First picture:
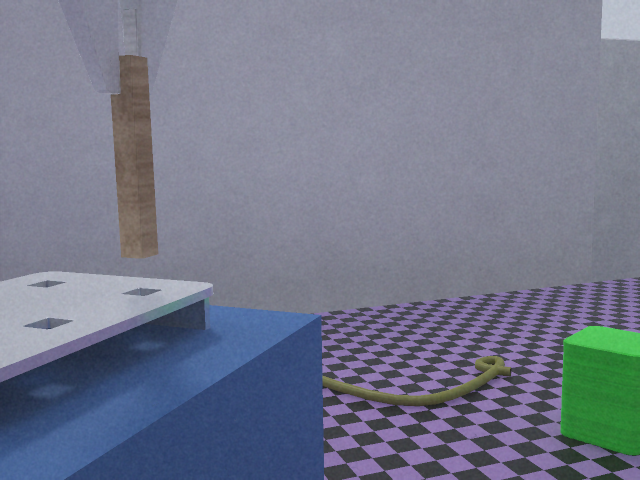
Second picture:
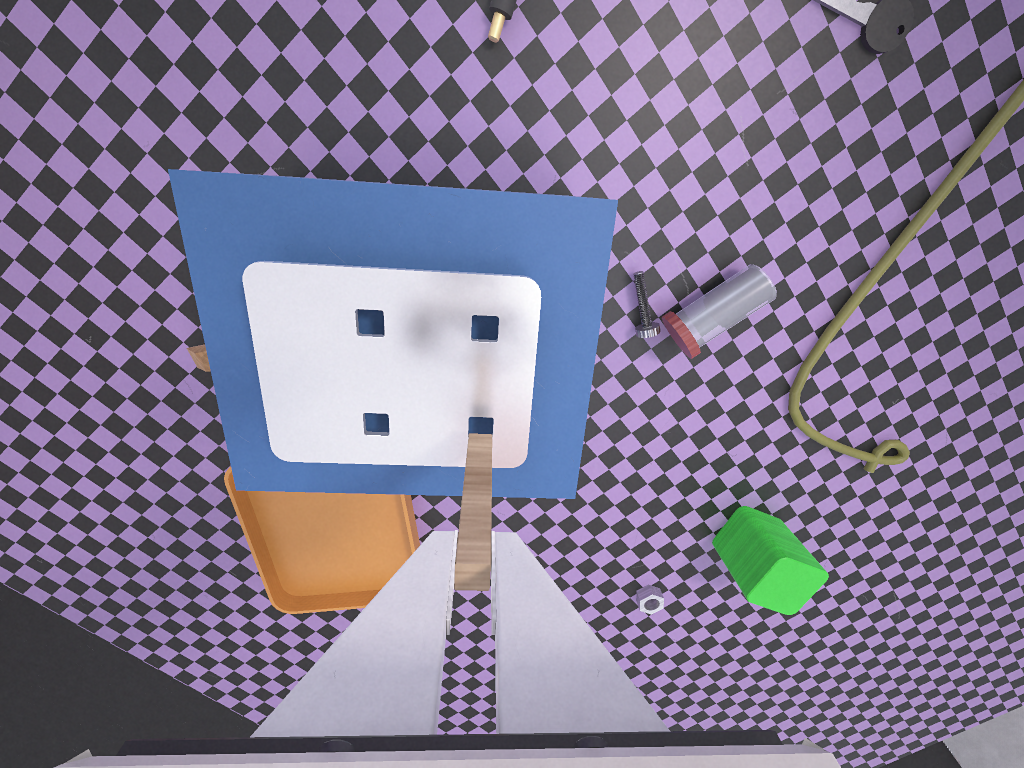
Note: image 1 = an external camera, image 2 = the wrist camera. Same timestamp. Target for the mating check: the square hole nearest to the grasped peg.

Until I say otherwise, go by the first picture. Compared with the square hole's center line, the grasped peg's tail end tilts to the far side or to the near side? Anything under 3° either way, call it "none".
none
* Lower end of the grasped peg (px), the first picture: (140, 255)
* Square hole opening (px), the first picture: (142, 291)
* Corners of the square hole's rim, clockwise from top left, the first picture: (120, 293), (139, 287), (163, 289), (145, 295)
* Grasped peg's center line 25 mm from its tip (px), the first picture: (135, 177)
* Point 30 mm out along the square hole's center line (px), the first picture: (136, 198)
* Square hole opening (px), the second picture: (480, 428)
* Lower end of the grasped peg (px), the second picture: (480, 444)
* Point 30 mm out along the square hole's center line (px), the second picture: (478, 473)
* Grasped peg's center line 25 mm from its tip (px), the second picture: (477, 485)
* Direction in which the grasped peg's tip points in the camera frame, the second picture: [-0.03, -0.40, 0.92]
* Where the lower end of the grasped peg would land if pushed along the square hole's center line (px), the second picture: (480, 428)
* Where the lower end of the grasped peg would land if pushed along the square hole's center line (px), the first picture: (142, 291)
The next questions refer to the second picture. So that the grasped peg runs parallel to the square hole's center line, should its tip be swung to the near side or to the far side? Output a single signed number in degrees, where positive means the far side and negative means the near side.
0
